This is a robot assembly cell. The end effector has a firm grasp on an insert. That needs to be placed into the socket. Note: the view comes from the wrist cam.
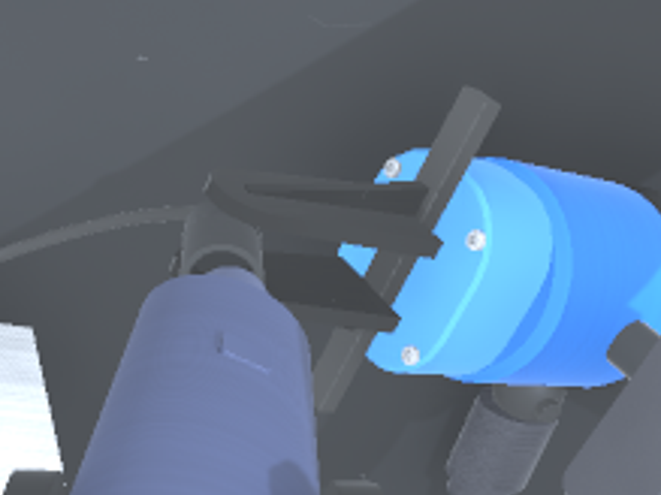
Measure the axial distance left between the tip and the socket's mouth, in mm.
52 mm
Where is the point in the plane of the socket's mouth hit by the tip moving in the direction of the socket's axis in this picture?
[228, 186]
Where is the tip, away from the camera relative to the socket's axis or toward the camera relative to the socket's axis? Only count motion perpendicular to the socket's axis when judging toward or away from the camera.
Toward
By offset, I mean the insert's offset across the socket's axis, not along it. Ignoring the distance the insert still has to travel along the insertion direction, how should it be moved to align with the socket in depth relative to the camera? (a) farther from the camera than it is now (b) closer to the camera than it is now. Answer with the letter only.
a
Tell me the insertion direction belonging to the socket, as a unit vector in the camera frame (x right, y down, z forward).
[0.02, -0.43, 0.90]
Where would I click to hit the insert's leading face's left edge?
[191, 303]
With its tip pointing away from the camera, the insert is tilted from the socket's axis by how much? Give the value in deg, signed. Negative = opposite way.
8
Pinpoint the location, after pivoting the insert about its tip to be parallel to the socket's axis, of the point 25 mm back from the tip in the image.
[231, 387]
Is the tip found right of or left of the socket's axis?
Right
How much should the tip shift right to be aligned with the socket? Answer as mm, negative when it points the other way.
-1
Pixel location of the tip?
[229, 304]
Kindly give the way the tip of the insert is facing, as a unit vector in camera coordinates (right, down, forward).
[0.07, -0.30, 0.95]
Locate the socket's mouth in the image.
[221, 282]
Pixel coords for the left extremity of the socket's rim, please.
[188, 282]
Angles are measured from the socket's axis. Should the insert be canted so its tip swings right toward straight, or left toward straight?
Left
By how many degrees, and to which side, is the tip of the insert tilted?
3° to the right
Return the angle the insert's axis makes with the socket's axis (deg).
9°
